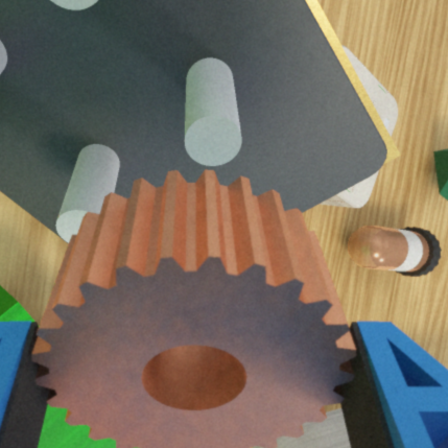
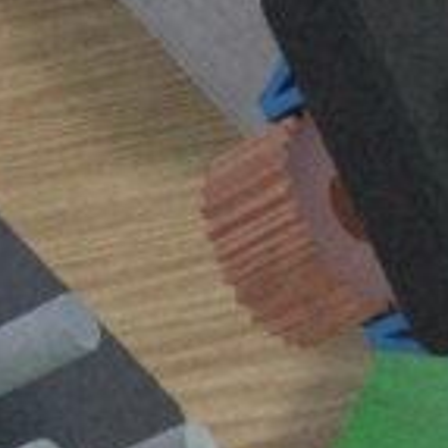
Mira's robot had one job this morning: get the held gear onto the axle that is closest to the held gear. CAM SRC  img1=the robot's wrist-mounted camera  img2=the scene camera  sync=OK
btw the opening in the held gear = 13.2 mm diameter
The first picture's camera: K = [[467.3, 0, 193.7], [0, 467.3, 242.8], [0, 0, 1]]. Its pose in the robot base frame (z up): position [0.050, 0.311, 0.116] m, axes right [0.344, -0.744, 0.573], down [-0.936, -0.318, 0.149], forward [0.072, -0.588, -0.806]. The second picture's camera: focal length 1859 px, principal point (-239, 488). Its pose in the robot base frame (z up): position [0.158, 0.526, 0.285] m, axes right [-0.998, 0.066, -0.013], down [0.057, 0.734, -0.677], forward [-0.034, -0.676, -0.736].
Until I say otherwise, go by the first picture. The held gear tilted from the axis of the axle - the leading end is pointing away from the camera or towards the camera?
Away

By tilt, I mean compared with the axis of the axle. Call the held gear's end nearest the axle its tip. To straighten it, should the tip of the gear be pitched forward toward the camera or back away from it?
The tip should be pitched forward toward the camera.

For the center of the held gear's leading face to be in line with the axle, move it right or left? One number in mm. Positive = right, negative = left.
4.2
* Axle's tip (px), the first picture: (213, 141)
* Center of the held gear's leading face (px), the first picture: (194, 283)
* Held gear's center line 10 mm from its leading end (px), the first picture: (194, 331)
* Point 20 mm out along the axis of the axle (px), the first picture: (216, 197)
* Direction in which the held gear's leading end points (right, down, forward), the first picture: [0.00, -0.60, 0.80]
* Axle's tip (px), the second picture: (80, 321)
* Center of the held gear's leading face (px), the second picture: (268, 250)
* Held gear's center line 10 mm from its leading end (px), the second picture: (313, 227)
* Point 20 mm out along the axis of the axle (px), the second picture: (163, 278)
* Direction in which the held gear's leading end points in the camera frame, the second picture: [-0.63, 0.33, 0.70]
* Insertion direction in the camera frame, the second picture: [-0.69, 0.35, 0.63]
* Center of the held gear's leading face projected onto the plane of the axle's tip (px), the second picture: (90, 339)
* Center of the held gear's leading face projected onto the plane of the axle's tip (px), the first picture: (194, 144)

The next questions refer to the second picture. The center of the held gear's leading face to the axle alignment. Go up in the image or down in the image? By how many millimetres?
4.2 mm up
